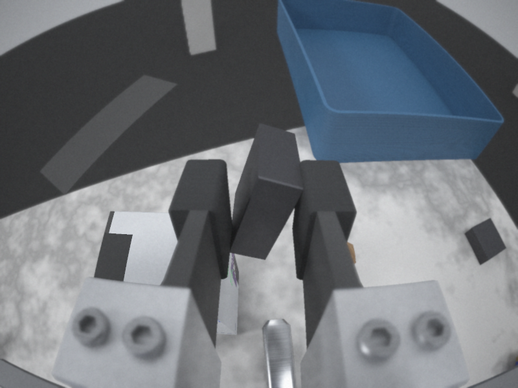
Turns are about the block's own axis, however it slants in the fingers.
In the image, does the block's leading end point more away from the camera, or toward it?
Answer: away

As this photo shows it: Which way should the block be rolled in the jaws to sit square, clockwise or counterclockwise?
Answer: counterclockwise

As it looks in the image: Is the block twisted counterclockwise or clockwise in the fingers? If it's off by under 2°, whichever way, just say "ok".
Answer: clockwise
